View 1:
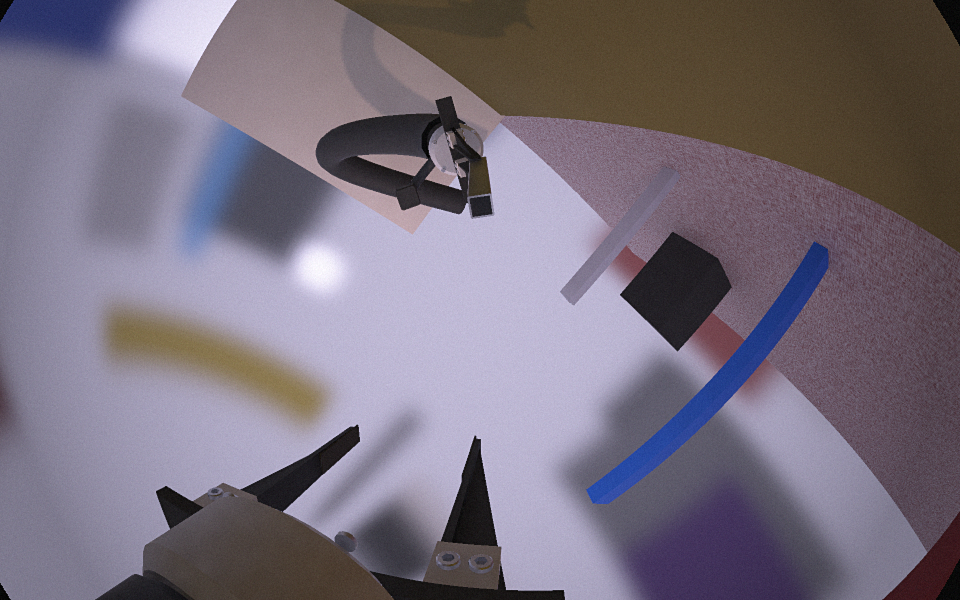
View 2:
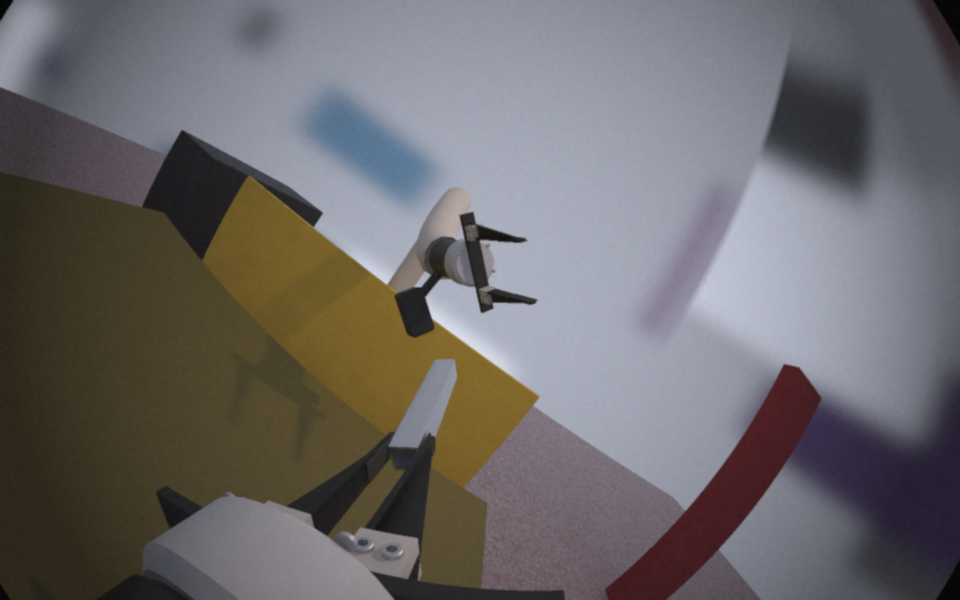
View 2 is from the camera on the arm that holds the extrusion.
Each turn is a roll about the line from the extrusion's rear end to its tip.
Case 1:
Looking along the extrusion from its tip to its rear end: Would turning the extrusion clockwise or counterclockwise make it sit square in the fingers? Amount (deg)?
counterclockwise, 5 degrees
